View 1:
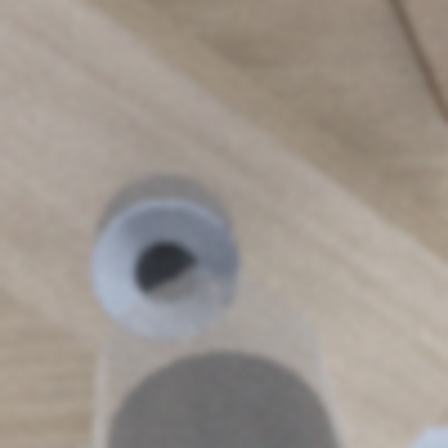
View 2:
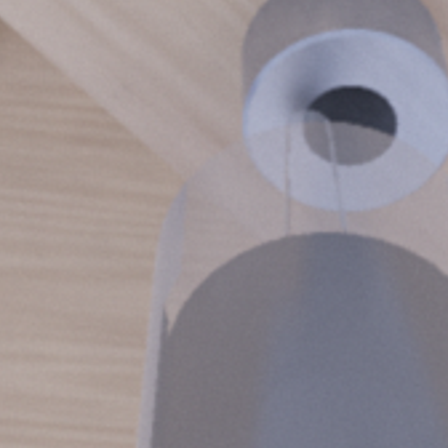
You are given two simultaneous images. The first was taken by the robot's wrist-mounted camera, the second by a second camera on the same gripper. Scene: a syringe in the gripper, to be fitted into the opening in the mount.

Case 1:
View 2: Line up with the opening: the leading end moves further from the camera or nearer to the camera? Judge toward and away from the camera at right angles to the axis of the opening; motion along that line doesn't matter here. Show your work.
View 2: leading end at (307, 130), opening at (350, 126)
View 1: leading end at (197, 279), opening at (166, 272)
Let g be the gap along the axis, d the offset away from view 2's camera, and s the offset to the right in view 2
s ≈ -3.6 mm
In view 2 it looks 0.0 mm out along the axis: 0.54 g + 0.84 d + 0.02 s = 0.0
In view 1 it looks 0.9 mm out along the axis: 0.37 g - 0.9 d + 0.24 s = 0.9
Solving: g = 1.9 mm, d = -1.2 mm
=> further

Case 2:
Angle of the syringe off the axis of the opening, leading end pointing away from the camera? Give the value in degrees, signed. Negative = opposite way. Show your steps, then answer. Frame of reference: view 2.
If it were straight, the syringe would be seen about 33° from end-on
It's seen about 27° from end-on
Its rear end leans 33 - 27 = 6° nearer to the camera, so its leading end points further from the camera
=> 6

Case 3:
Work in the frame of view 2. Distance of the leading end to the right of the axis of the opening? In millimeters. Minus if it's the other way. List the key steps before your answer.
Leading end at (307, 130), opening at (350, 126)
Gap along the axis ≈ 1.9 mm
Pushed straight in, it lands at (306, 118)
Its miss has a component of 42.1 px to the left
Scale that way ≈ 11.82 px/mm
Offset = 42.1 / 11.82 = 3.6 mm
=> -3.6

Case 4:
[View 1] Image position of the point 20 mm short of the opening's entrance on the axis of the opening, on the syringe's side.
(168, 344)

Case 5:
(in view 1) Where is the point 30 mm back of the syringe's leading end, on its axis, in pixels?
(217, 427)

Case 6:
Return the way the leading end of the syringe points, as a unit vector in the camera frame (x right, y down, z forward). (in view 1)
[-0.01, -0.34, 0.94]

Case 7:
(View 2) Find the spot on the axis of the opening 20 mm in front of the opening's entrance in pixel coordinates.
(368, 273)

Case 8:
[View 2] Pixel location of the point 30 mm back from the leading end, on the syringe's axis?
(324, 341)

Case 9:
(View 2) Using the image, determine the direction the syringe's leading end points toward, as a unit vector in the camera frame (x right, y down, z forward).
[0.04, -0.34, 0.94]

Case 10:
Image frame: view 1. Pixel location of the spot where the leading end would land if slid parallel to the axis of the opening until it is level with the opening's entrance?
(196, 273)

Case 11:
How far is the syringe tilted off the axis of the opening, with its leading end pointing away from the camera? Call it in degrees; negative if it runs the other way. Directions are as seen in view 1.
-5

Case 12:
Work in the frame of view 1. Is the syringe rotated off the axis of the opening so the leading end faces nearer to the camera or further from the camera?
nearer
